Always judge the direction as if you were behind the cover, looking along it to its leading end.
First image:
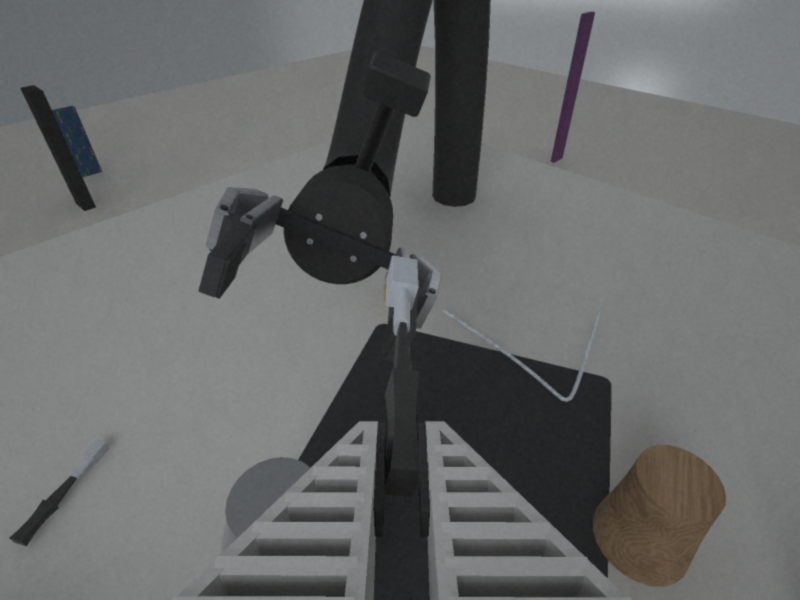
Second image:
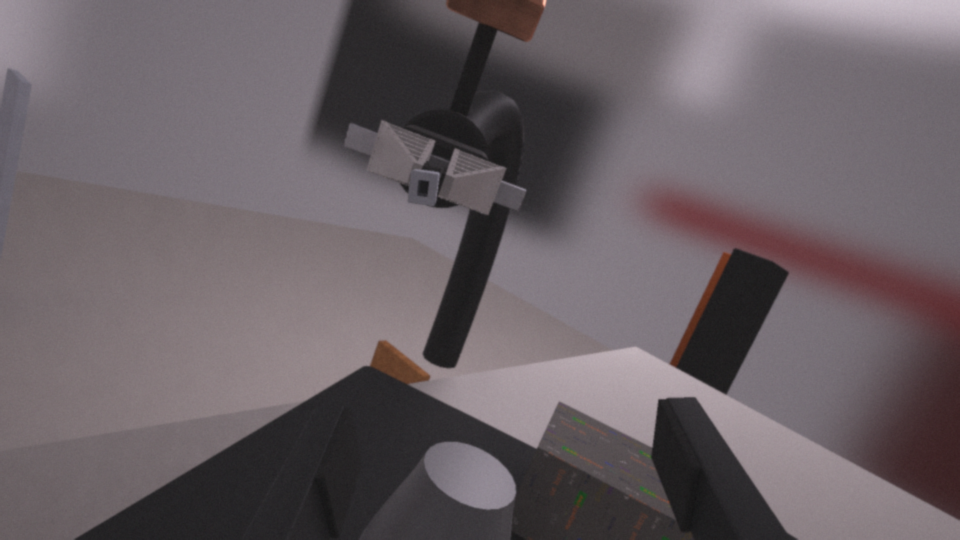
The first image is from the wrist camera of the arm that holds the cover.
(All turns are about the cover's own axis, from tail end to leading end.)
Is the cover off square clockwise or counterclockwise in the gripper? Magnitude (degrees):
clockwise, 12°

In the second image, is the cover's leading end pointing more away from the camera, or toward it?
toward

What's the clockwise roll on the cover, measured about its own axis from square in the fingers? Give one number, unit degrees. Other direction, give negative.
12
